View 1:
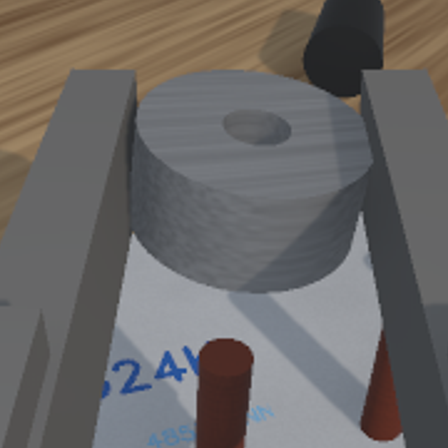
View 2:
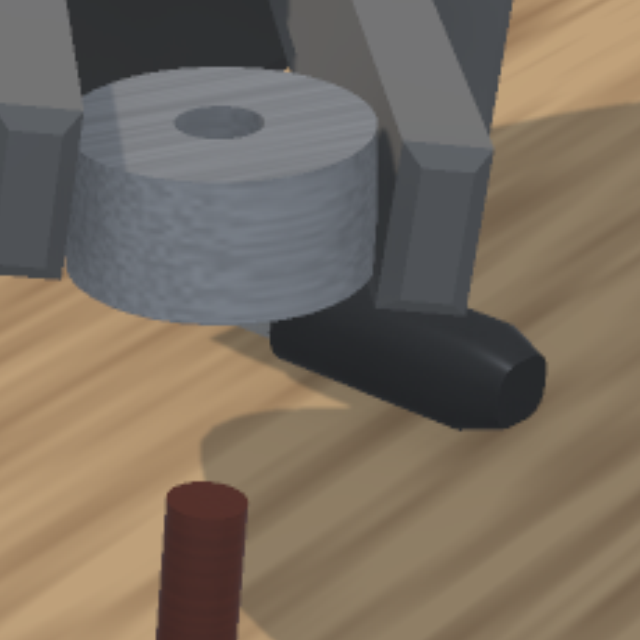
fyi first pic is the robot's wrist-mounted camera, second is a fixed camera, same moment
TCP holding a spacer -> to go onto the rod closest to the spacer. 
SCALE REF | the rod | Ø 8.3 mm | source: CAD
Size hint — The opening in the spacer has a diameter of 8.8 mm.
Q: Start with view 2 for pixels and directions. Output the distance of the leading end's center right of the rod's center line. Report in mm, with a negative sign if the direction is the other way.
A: -0.6
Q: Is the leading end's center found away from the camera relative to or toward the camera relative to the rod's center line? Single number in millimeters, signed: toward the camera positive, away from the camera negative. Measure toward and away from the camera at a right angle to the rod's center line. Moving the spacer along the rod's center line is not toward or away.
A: 1.0
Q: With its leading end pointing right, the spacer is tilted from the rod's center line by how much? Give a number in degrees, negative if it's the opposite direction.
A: 4
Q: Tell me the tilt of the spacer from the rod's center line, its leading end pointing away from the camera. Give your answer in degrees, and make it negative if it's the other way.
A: 0
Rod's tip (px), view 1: (226, 356)
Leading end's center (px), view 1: (241, 218)
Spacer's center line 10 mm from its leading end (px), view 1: (251, 157)
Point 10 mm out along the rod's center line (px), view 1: (229, 310)
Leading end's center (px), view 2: (220, 262)
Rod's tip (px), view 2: (207, 500)
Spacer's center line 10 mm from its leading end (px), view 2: (219, 167)
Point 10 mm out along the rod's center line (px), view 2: (214, 410)
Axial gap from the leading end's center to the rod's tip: 26.5 mm
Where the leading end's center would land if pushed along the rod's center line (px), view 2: (201, 504)
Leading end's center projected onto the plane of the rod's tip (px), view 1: (230, 352)
